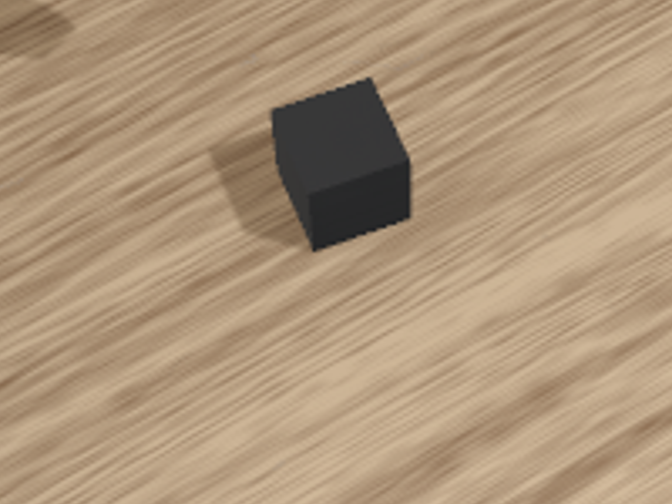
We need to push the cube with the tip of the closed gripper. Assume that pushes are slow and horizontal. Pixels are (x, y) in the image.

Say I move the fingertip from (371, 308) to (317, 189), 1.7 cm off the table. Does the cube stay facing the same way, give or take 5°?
No
